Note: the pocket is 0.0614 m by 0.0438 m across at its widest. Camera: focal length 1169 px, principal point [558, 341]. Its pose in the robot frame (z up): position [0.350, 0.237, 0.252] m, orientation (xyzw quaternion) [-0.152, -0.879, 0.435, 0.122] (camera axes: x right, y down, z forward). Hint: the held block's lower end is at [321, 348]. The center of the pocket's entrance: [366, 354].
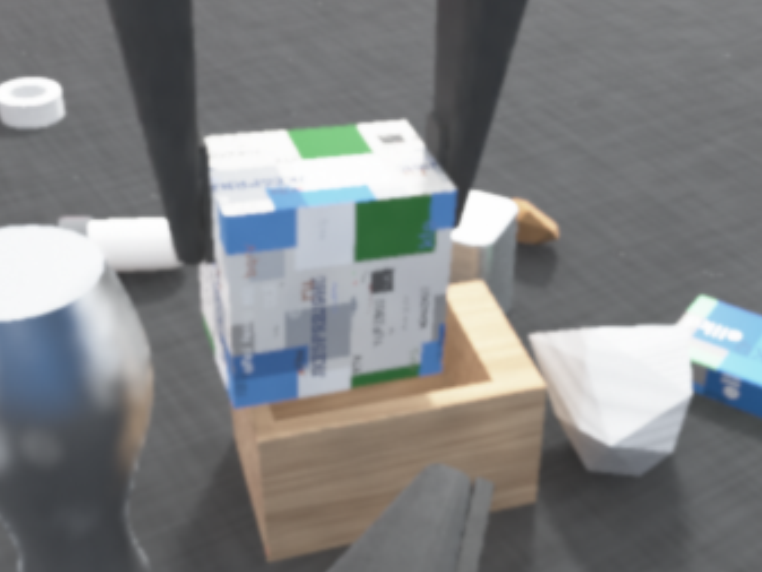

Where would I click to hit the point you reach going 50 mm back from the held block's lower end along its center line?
[322, 189]
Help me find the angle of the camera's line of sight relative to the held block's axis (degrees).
53°
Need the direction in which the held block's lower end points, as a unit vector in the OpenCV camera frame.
[-0.12, 0.80, 0.58]
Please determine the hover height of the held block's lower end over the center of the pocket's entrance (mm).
8 mm
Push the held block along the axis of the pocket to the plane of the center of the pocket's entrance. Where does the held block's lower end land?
[322, 371]
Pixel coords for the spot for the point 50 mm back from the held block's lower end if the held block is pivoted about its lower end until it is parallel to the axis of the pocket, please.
[314, 189]
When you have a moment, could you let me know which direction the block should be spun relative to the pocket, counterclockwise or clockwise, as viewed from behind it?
Clockwise
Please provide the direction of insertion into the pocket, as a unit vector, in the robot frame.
[0.00, 0.00, -1.00]
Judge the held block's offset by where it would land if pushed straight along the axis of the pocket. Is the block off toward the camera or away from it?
toward
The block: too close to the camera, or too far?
Too close
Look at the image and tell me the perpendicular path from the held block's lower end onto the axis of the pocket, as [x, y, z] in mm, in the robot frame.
[-13.8, -4.5, 0.0]
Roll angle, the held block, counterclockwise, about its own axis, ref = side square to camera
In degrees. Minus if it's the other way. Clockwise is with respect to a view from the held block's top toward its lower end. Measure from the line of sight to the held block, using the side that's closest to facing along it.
16
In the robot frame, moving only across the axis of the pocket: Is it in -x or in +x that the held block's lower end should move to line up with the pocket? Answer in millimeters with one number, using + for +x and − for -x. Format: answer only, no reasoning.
-14
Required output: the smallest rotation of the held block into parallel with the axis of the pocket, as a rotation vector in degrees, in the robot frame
[0, 2, 0]
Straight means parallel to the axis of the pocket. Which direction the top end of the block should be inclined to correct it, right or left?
It should be inclined to the left.
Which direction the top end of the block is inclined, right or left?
It is inclined to the right.
